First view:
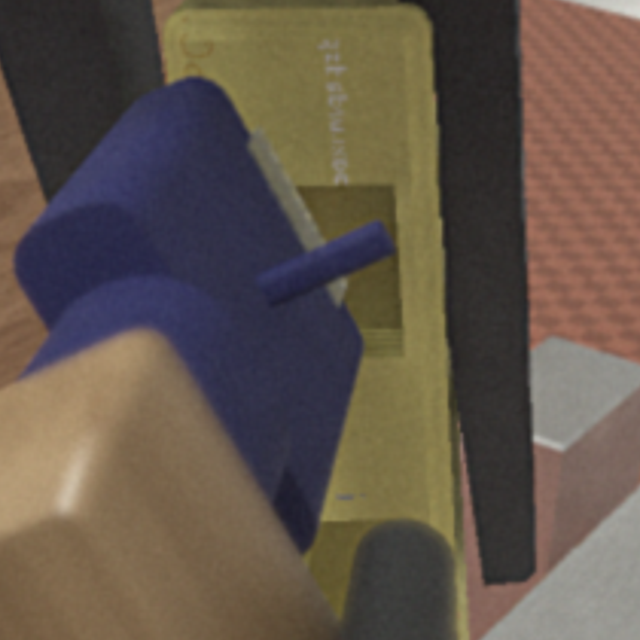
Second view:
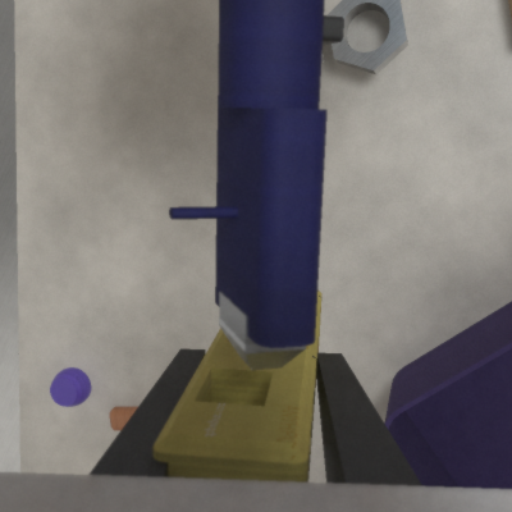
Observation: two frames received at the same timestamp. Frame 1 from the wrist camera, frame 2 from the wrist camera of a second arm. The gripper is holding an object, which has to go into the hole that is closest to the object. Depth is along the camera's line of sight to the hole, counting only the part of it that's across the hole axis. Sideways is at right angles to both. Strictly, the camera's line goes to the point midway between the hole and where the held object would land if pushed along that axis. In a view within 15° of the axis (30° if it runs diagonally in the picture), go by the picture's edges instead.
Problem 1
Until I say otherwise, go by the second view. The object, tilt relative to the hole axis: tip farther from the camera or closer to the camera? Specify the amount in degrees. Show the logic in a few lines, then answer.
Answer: Tip at [259, 361]
50 mm back along its center line: [269, 30]
If it were straight, that would be at [270, 31]
The difference has a component of 0.8 px closer to the camera
At about 0.9 px/mm, that's 0.8 / 0.9 = 0.9 mm
Its rear end leans asin(0.9 / 50) = 1° that way, so its tip points farther from the camera
Answer: 1 deg farther
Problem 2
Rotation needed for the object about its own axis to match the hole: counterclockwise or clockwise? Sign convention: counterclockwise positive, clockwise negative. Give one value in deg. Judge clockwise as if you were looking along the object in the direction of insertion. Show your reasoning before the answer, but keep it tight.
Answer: Across its tip, its midline runs from [245, 362] to [273, 360]
Matched to the hole, that would run from [244, 360] to [274, 362]
So it's rolled about 24° counterclockwise
Answer: -24
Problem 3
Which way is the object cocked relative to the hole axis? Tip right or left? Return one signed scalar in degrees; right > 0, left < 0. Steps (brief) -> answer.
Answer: Tip at [259, 361]
50 mm back along its center line: [269, 30]
If it were straight, that would be at [270, 31]
The difference has a component of 0.5 px left
At about 7.0 px/mm, that's 0.5 / 7.0 = 0.1 mm
Its rear end leans asin(0.1 / 50) = 0° that way
Answer: 0
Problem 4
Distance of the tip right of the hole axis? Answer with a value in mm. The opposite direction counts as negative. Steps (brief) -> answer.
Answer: Tip at [259, 361], hole at [236, 385]
Gap along the axis ≈ 7.7 mm
Pushed straight in, it lands at [258, 406]
Its miss has a component of 22.7 px right
Scale that way ≈ 5.87 px/mm
Offset = 22.7 / 5.87 = 3.9 mm
Answer: 3.9
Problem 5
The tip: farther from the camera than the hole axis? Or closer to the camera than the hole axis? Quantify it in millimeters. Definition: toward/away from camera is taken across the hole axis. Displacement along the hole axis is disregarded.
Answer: 9.0 mm closer
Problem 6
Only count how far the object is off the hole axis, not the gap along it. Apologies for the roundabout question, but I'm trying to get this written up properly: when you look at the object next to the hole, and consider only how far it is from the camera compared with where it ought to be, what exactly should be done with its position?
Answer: Move it farther from the camera
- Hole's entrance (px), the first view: [335, 274]
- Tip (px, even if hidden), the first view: [260, 213]
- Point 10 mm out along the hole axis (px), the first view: [322, 315]
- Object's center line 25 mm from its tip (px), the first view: [209, 320]
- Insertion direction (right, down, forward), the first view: [-0.01, -0.45, 0.89]
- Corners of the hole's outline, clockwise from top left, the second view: [211, 367], [273, 371], [264, 406], [194, 401]
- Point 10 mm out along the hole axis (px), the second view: [237, 331]
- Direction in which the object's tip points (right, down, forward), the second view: [-0.02, 0.96, 0.27]
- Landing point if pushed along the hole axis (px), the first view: [273, 184]
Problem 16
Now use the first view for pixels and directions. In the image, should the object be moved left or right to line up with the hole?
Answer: Right
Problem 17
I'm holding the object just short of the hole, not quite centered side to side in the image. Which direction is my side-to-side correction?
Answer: Rightward.
